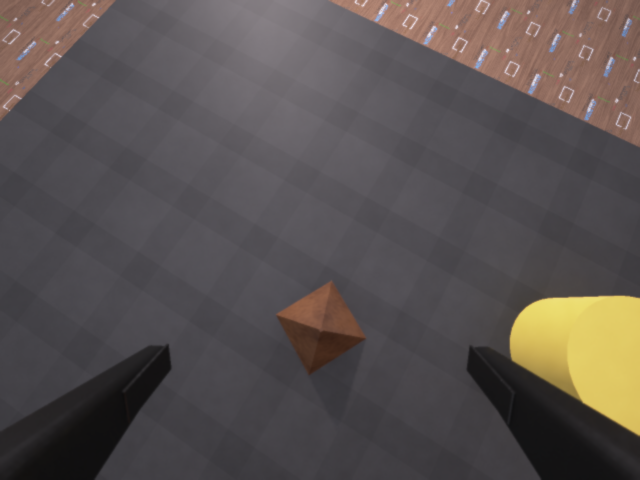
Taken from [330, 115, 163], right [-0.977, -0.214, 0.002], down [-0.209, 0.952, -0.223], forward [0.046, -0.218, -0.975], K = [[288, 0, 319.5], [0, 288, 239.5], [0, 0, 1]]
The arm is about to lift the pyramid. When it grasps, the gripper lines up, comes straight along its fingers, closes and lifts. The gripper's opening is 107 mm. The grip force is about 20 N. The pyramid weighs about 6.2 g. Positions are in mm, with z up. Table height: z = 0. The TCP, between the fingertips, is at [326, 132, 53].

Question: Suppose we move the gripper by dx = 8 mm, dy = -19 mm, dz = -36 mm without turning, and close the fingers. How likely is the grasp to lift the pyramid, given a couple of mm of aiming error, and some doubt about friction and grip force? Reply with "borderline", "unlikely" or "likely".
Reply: unlikely
